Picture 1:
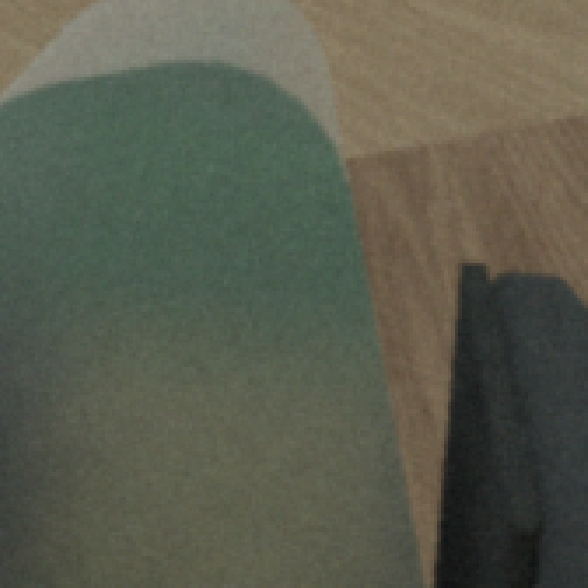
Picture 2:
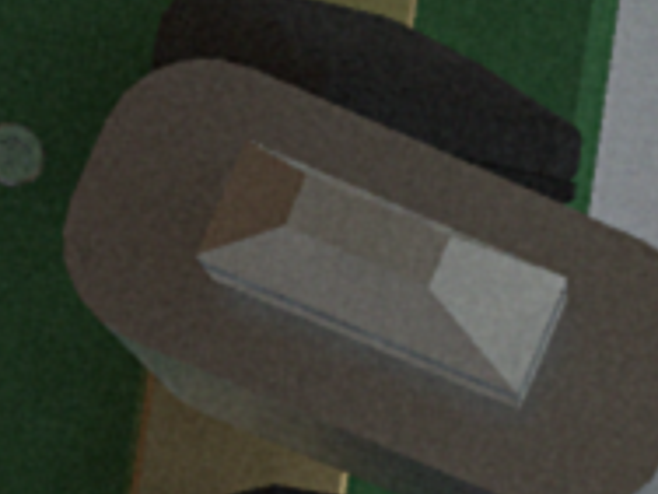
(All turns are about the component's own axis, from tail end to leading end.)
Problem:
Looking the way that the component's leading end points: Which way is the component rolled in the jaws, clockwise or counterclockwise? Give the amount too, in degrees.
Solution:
counterclockwise, 14.5°
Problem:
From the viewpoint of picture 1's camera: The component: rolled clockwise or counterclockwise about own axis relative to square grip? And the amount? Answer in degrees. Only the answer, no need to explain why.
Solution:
counterclockwise, 14.5°
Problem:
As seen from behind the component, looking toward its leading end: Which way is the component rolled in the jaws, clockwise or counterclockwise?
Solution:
counterclockwise
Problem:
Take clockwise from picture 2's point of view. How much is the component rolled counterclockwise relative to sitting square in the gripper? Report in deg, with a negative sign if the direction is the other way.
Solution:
-14.5
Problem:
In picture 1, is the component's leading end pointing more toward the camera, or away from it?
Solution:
away
